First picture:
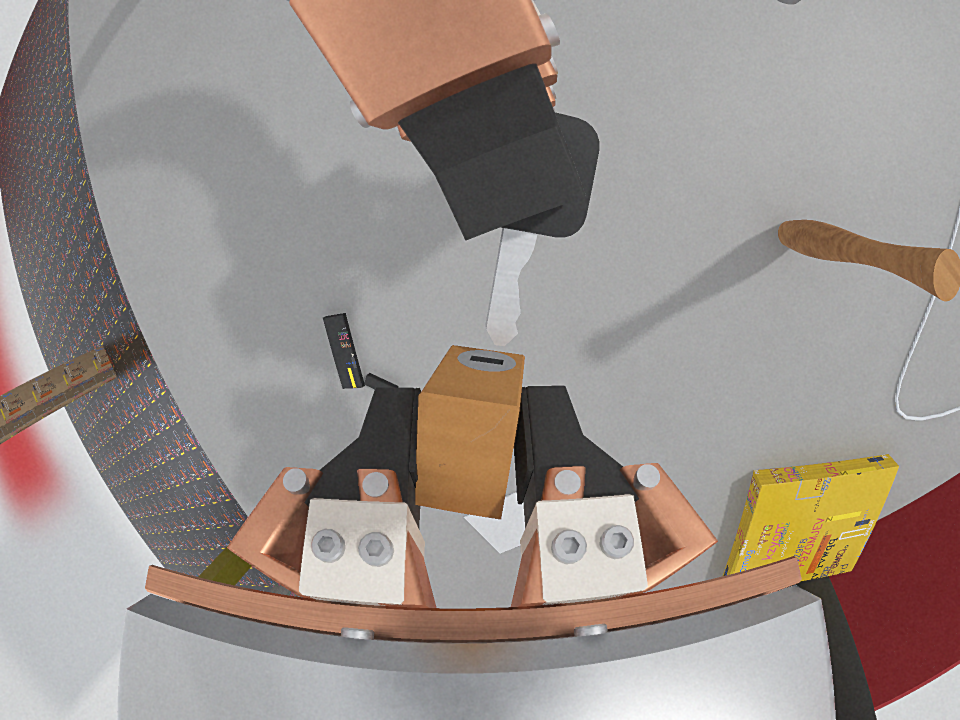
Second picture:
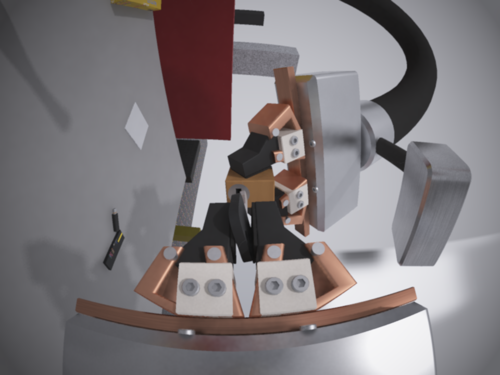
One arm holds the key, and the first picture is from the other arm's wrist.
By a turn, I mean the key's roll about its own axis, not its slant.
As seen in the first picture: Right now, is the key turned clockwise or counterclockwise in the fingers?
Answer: Counterclockwise
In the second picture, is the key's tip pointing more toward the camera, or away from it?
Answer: Away
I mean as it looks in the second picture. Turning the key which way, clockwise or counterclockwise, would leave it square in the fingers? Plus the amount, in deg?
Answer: Clockwise, 13 deg
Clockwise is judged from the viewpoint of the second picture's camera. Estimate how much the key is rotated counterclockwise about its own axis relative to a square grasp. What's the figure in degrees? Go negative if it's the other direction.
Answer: 13
